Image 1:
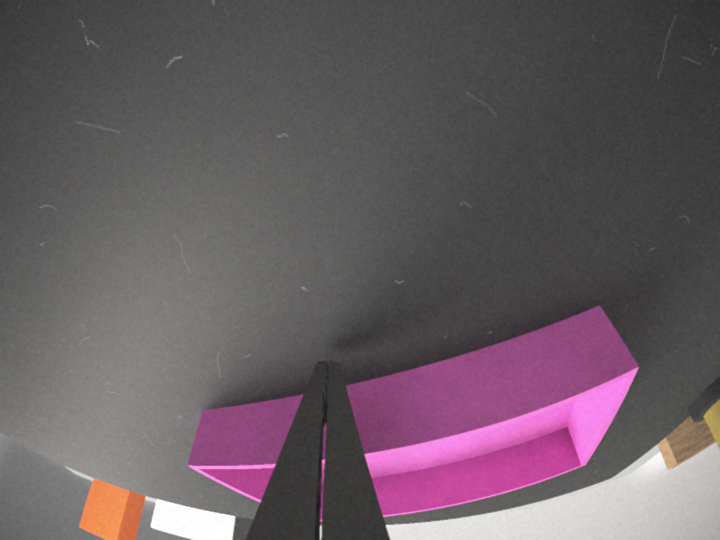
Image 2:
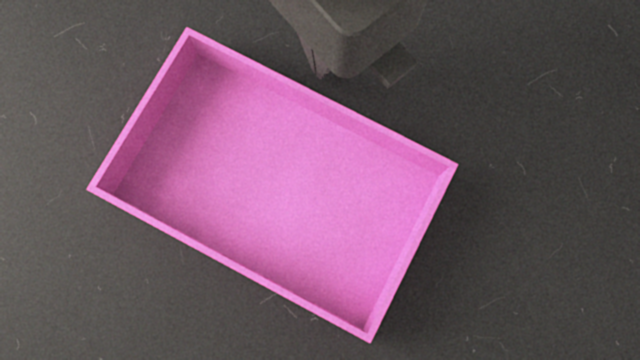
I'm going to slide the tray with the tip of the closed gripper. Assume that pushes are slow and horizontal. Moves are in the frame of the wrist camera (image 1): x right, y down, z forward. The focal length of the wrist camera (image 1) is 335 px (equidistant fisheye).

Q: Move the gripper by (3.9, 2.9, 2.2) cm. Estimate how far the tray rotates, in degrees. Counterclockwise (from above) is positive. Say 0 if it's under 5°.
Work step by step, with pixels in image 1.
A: The push goes from (328, 364) to (416, 408).
In image 1, it goes mostly right.
The center of mass is at (416, 449). Projected to the push's height, it's at (415, 441).
The push's line passes above the center of mass.
Pushing right, above the center of mass, turns it clockwise.
Answer: -12

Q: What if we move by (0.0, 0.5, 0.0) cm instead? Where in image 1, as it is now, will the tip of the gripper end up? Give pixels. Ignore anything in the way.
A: (328, 376)
